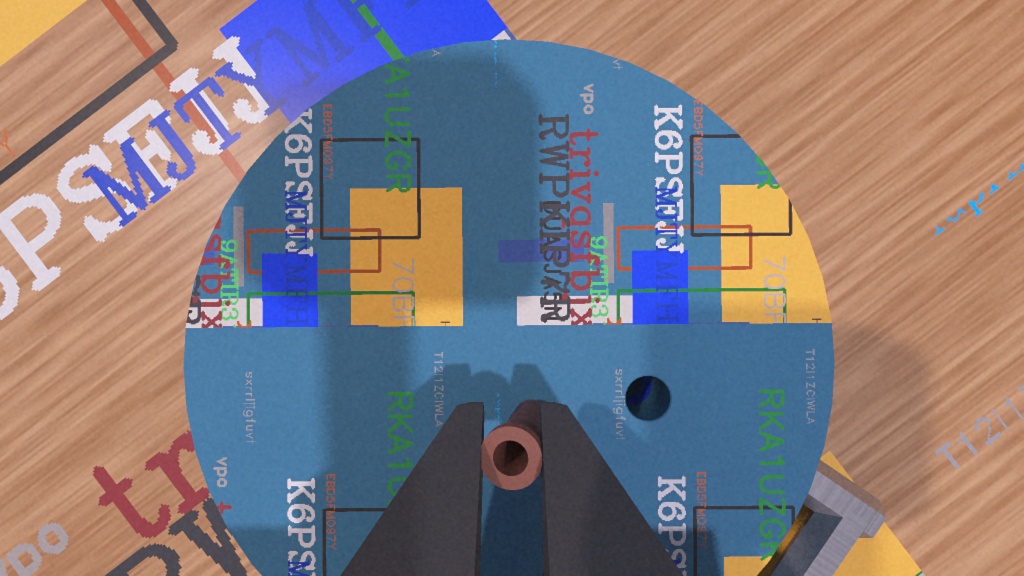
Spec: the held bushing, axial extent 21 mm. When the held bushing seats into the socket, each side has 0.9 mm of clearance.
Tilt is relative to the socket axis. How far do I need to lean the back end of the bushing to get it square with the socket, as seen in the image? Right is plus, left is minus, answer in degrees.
9°
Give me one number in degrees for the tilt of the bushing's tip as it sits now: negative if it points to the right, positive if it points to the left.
-9°
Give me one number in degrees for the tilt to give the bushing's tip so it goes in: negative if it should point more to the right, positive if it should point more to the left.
+9°
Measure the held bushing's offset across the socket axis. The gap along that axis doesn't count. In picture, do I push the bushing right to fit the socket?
Yes
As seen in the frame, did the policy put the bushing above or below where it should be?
Below
